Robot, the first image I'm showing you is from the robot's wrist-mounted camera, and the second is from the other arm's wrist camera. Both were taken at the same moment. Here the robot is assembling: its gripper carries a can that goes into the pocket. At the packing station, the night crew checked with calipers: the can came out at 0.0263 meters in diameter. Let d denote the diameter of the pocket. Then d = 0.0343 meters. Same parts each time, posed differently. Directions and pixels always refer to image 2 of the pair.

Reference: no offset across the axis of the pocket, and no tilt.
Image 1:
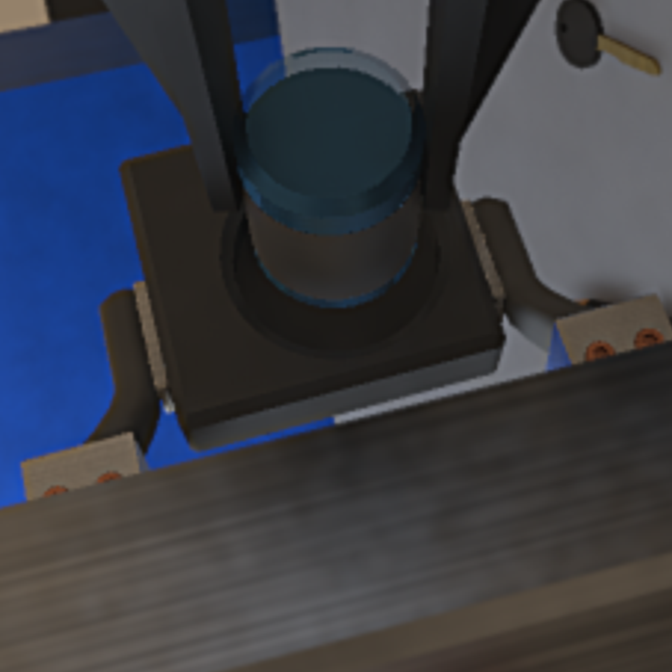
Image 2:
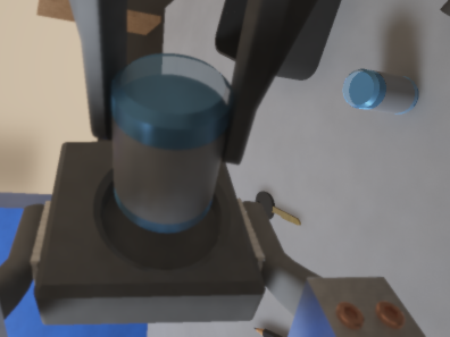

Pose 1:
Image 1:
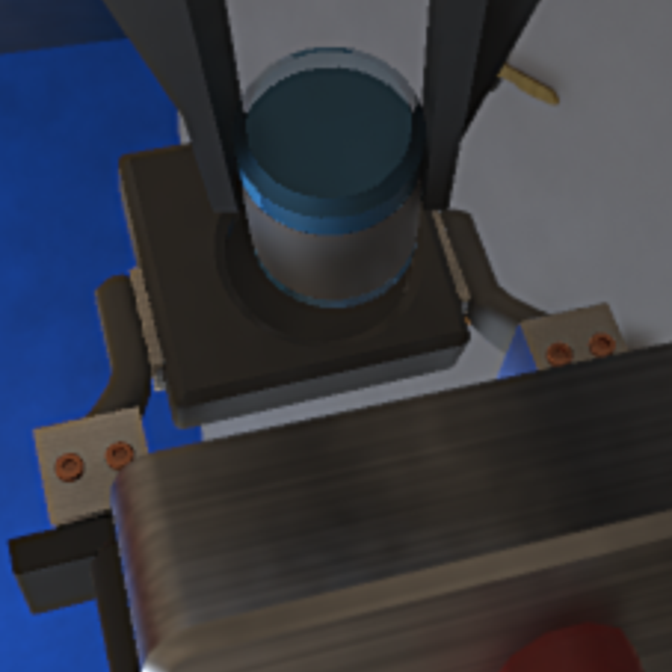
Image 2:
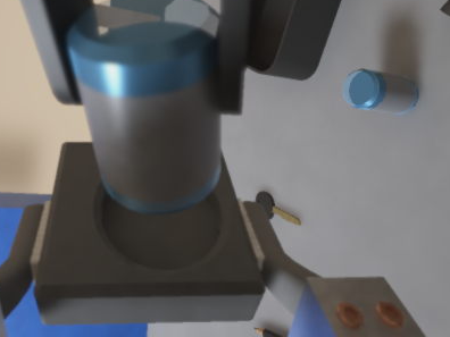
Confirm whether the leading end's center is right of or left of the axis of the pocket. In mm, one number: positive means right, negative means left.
-1.0

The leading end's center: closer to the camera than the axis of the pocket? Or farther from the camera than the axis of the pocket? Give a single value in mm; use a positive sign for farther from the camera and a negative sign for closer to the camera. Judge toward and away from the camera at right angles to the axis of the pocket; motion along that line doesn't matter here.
-8.3

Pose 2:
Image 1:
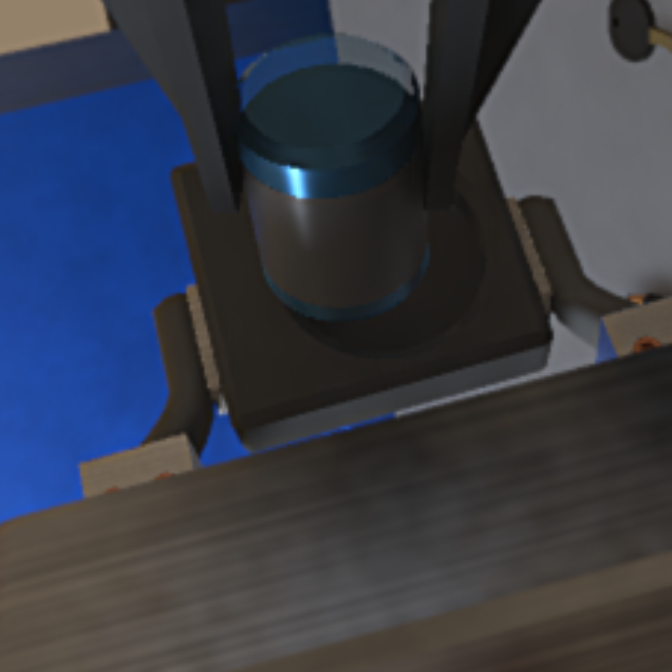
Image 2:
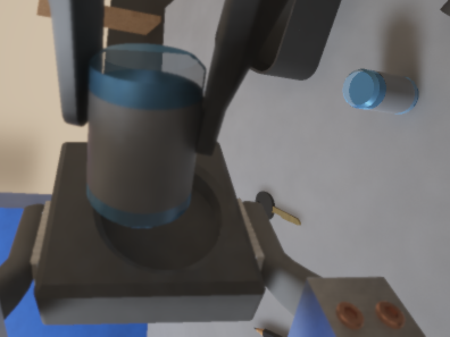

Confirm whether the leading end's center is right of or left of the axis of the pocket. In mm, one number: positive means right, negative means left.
-6.3

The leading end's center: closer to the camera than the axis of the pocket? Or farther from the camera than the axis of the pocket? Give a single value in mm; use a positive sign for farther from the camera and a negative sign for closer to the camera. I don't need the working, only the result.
-5.0

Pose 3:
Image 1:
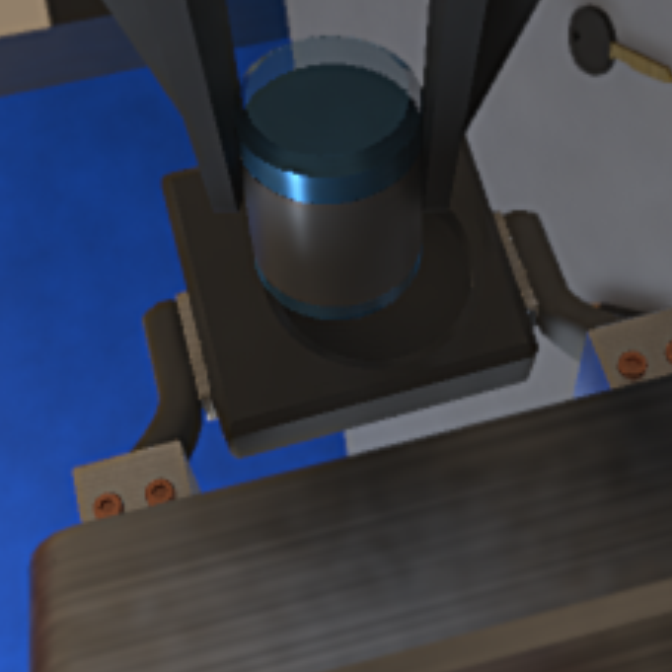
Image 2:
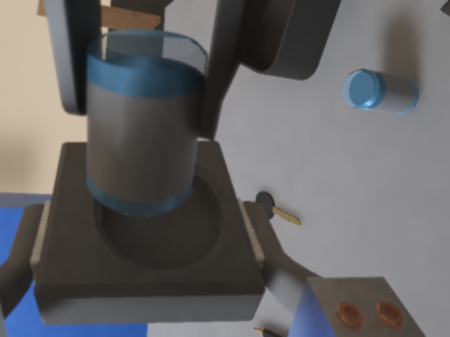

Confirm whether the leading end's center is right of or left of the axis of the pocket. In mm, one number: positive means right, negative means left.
-6.3

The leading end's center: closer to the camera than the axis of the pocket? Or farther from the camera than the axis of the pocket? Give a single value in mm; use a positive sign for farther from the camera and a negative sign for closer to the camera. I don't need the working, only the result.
-4.0

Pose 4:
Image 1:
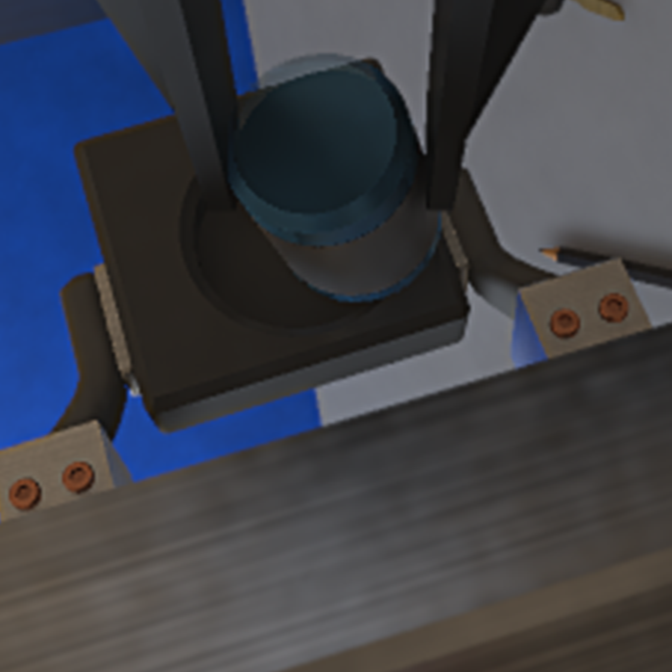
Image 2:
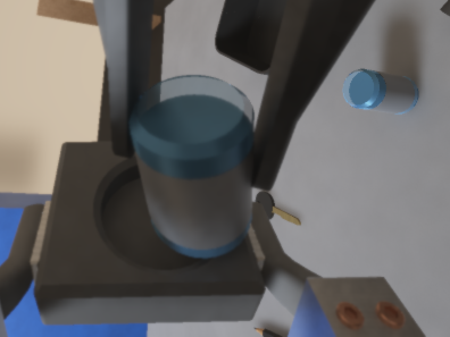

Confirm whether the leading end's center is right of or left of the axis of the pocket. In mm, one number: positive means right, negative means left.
+10.6

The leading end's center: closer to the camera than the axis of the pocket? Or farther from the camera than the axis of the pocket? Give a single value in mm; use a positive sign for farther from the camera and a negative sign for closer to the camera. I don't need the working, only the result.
-1.8

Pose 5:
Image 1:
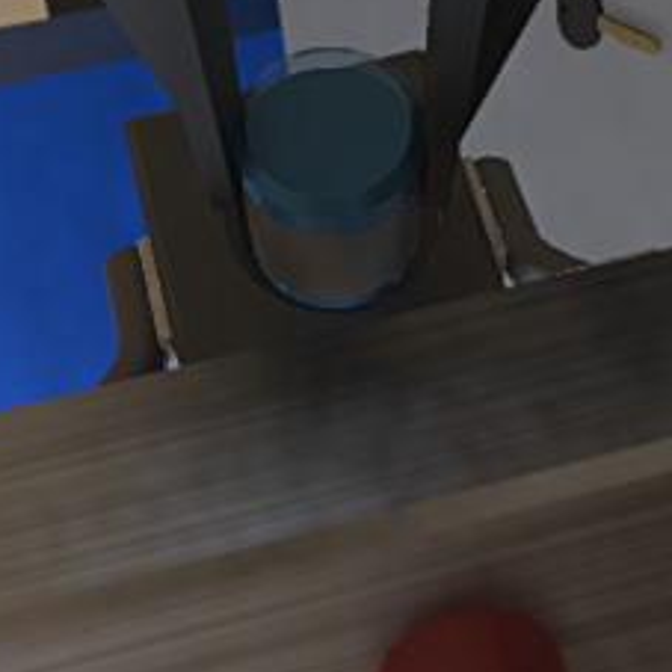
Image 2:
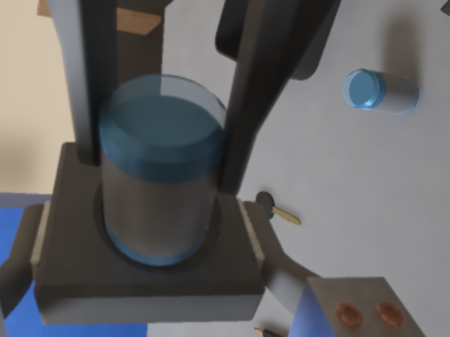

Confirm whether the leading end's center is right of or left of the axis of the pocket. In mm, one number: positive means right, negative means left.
-1.2

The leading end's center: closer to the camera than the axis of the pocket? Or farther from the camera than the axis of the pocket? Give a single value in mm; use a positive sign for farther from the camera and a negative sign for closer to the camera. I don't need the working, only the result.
-7.1
